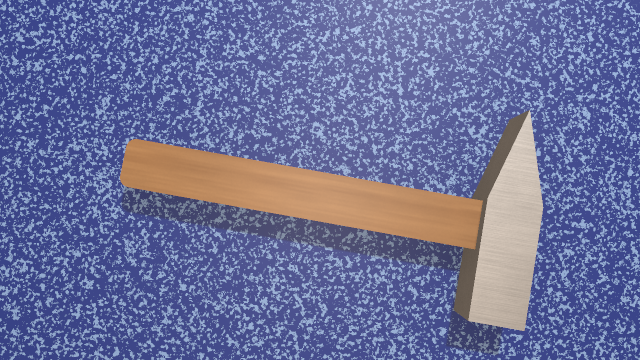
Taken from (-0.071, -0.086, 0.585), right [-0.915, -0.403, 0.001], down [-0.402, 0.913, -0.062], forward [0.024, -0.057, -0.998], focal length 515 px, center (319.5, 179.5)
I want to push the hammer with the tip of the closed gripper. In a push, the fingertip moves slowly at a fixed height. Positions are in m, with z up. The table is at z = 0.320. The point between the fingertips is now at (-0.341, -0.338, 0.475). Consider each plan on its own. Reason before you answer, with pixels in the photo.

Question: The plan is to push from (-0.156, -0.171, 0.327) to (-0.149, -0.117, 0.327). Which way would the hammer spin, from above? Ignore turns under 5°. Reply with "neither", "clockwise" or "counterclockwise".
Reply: Center of mass: (479, 232)
Path: (541, 124) to (487, 216)
Looking along the push, its line passes 0.001 m left of the center of mass.
The fingertip meets that side 53° from head-on, so it slides along it, and the force ends up right of the center of mass.
That turns it counterclockwise.
Answer: counterclockwise

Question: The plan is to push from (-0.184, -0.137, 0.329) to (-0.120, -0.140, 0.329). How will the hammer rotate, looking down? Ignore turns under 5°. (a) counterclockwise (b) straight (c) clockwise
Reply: Center of mass: (479, 232)
Path: (568, 208) to (451, 151)
Looking along the push, its line passes 0.031 m right of the center of mass.
Pushing on the right turns it counterclockwise.
Answer: a

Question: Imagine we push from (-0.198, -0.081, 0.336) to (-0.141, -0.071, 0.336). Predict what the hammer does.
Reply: Center of mass: (479, 232)
Path: (558, 328) to (439, 299)
Looking along the push, its line passes 0.036 m left of the center of mass.
Pushing on the left turns it clockwise.
Answer: It slides, and turns clockwise by about 45° (seen from above).
